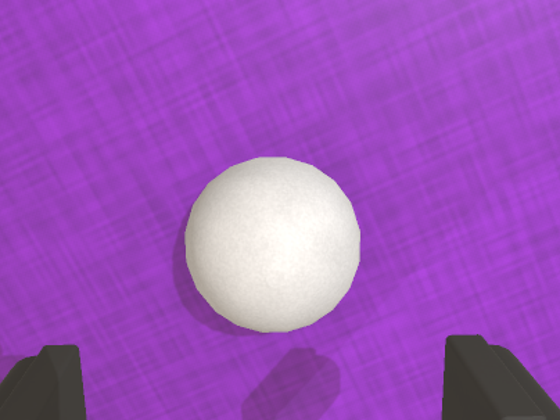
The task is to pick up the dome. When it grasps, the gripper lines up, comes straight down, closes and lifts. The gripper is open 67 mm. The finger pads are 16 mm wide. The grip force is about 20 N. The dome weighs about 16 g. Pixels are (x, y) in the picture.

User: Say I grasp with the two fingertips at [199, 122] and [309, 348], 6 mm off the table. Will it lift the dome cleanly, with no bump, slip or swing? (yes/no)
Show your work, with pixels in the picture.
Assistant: Way in: clear.
The fingers overlap it by 17 mm from their tips.
Width at the pads: 44 mm
Once gripped, the pads press on it about 20° from head-on.
Weight: about 16 g
Center of mass: [273, 254], 3 mm horizontally from the middle of where it's gripped
The pads can hold that.
Answer: yes
